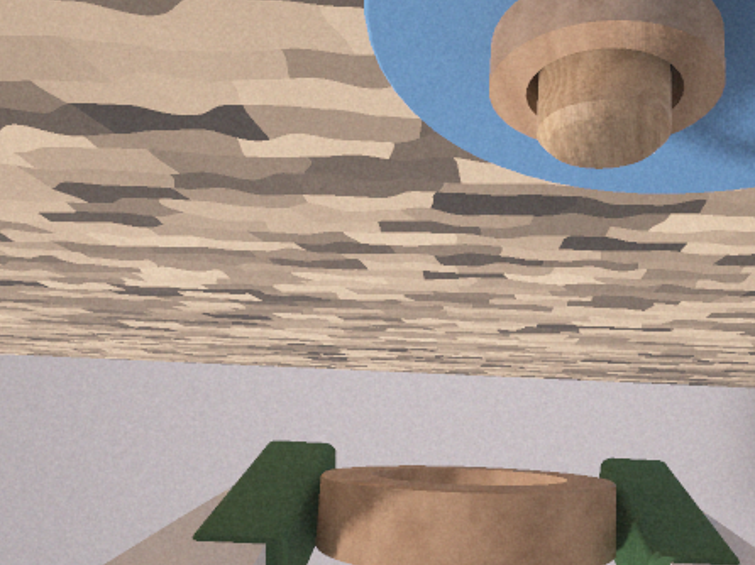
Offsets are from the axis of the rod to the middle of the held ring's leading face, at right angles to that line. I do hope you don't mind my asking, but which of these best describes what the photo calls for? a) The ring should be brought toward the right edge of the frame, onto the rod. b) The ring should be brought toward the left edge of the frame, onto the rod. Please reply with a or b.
a

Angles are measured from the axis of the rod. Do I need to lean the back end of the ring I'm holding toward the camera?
Yes.

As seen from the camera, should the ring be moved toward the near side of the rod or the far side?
far
